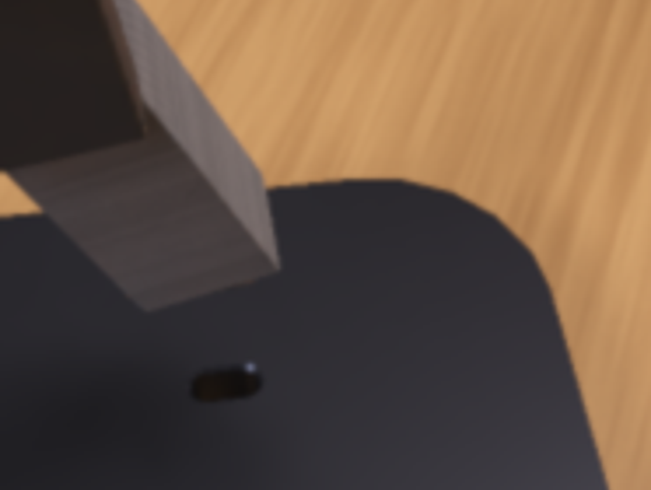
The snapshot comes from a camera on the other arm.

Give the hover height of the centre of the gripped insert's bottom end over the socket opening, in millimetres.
12.1 mm
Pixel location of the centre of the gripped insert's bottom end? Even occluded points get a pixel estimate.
(232, 274)
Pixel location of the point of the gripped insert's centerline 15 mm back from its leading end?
(162, 193)
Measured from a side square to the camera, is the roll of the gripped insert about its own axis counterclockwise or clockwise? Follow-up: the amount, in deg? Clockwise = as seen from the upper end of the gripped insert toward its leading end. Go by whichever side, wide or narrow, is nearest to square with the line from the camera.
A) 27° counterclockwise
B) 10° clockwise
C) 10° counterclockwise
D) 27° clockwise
D
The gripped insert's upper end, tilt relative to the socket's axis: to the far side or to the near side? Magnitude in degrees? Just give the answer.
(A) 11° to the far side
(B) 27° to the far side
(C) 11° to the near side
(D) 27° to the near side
C
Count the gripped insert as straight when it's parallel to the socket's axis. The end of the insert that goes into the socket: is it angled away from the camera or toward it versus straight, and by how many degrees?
Away from the camera, 11°
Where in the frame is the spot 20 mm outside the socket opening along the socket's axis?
(210, 238)
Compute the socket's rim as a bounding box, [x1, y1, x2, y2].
[190, 366, 259, 399]
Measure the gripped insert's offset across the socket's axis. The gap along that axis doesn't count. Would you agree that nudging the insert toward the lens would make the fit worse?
No
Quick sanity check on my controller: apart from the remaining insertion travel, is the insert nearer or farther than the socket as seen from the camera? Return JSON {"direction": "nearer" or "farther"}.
{"direction": "farther"}
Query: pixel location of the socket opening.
(224, 383)
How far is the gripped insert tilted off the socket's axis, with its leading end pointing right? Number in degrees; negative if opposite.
18
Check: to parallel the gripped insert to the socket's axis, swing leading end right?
no
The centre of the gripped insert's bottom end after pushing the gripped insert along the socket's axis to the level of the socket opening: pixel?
(239, 358)
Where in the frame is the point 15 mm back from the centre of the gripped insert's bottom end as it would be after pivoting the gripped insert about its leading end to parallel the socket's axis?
(221, 152)
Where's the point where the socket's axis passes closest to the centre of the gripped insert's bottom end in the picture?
(216, 299)
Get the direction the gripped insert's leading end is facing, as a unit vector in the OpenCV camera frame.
[0.32, 0.46, 0.83]
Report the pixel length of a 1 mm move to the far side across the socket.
9.5
